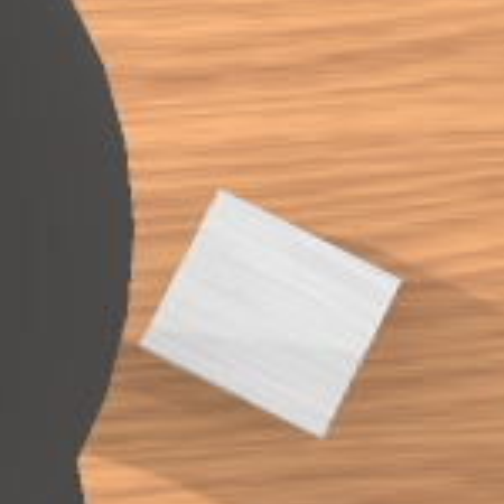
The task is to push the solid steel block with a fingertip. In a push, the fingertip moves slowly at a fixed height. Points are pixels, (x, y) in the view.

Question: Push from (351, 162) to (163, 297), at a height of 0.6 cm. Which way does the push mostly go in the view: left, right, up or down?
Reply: left

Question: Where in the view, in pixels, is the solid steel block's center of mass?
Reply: (272, 318)

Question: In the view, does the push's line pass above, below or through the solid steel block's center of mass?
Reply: Above it

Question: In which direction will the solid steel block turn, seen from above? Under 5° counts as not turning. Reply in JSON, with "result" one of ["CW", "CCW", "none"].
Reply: {"result": "CCW"}
